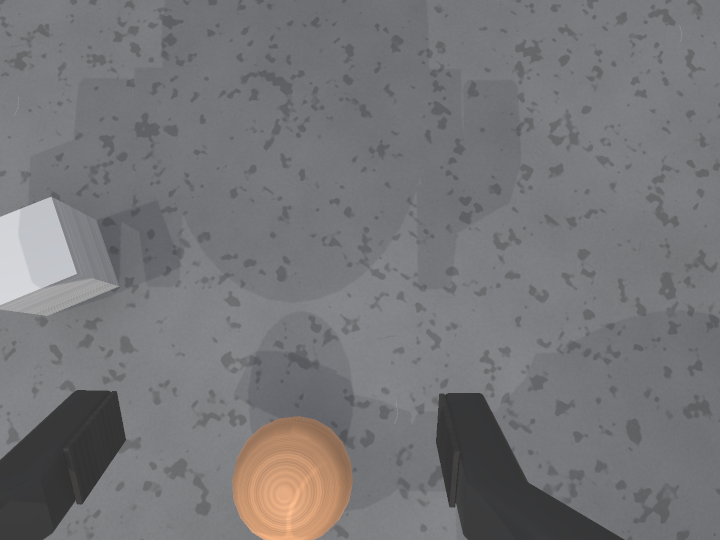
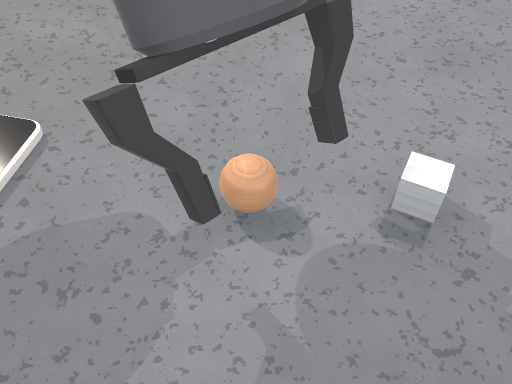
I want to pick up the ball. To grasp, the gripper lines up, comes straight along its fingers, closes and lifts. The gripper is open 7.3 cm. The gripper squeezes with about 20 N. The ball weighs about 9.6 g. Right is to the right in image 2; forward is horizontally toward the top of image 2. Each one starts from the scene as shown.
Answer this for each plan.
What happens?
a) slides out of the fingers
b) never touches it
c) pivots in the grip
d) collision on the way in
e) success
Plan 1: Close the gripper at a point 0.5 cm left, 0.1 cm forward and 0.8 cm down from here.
a
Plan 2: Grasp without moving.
b
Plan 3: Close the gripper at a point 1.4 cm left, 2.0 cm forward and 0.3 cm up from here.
b
